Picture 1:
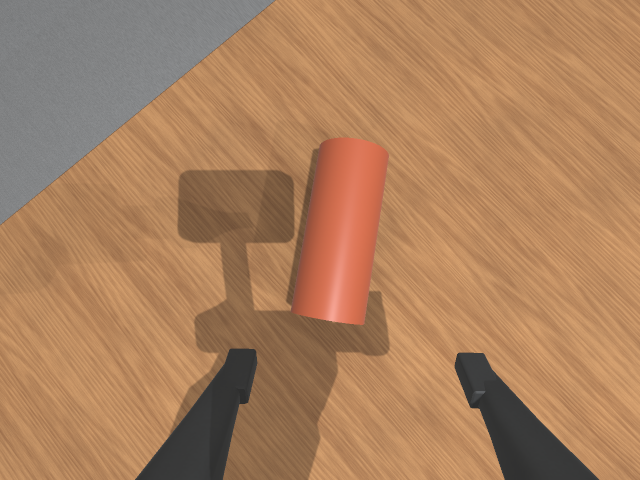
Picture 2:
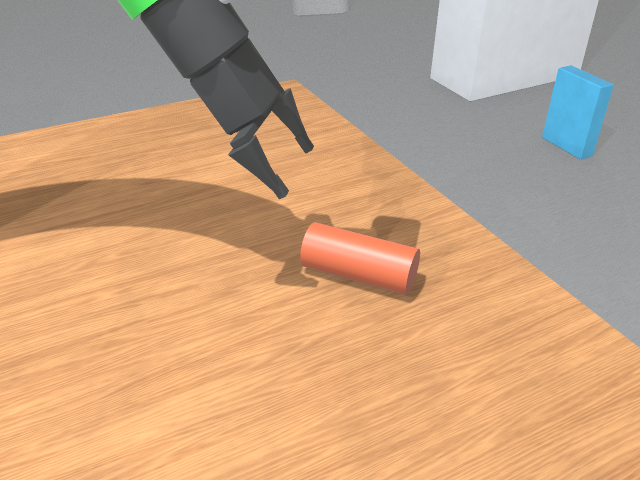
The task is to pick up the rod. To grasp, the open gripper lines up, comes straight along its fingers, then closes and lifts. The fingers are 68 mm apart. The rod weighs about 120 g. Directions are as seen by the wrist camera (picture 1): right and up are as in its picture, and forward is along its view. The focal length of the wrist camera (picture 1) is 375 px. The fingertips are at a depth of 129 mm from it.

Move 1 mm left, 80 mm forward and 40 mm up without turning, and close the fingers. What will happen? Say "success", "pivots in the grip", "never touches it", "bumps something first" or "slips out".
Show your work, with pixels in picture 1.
Open fingertips: (279, 240) and (401, 242)
Their height above the table: 28 mm
Way in: clear.
The fingers overlap it by 18 mm from their tips.
Width at the pads: 39 mm
Once gripped, the pads press on it about 15° from head-on.
Weight: about 120 g
Center of mass: (340, 232)
The pads can hold that.
Answer: success
